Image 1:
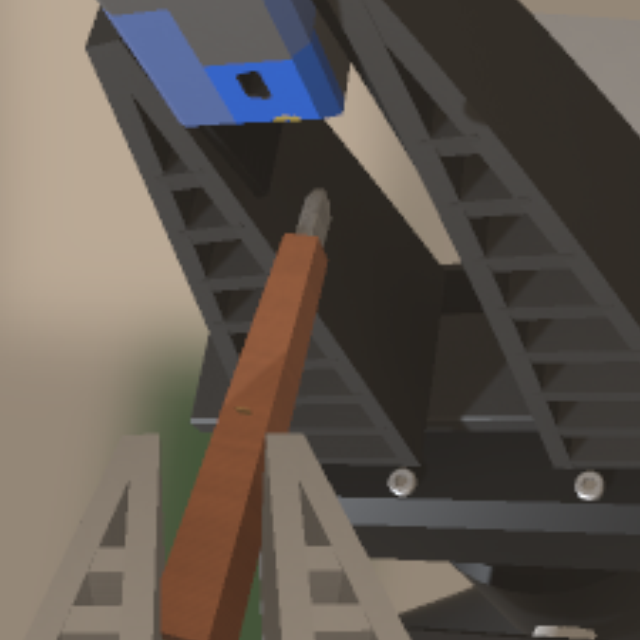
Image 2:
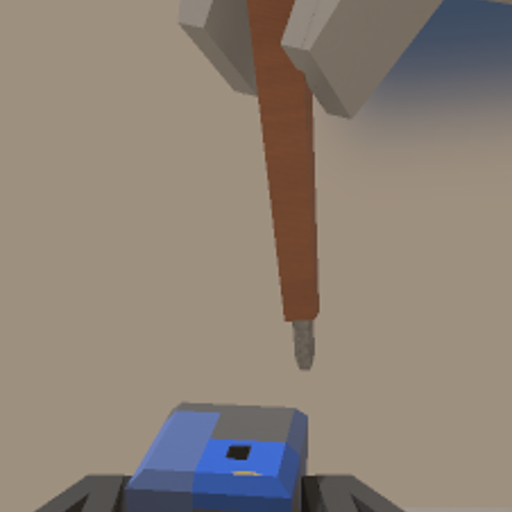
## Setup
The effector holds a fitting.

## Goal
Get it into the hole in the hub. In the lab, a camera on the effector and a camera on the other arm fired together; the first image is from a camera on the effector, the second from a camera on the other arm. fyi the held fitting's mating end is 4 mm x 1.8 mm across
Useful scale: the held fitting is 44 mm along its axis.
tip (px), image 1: [321, 196]
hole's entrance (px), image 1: [253, 85]
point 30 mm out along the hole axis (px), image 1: [199, 358]
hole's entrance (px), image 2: [238, 452]
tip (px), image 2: [306, 367]
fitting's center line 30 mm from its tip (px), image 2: [284, 82]
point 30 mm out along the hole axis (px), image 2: [238, 193]
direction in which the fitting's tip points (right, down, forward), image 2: [0.09, 0.96, 0.27]
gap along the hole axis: 11.6 mm
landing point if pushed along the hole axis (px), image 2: [303, 465]
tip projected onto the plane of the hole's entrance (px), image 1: [336, 98]
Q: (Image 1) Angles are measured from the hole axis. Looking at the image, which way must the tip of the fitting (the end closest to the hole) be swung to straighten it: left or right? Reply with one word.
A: left
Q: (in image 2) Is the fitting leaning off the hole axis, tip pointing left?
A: no
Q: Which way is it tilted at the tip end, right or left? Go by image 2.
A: right
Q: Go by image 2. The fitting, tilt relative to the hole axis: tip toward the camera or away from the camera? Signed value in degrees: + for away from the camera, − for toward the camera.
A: -3
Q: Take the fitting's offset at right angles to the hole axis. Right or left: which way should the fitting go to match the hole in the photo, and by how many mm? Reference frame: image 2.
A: Left, 7.5 mm
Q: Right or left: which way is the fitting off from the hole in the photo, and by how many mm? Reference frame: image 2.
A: Right, 7.5 mm
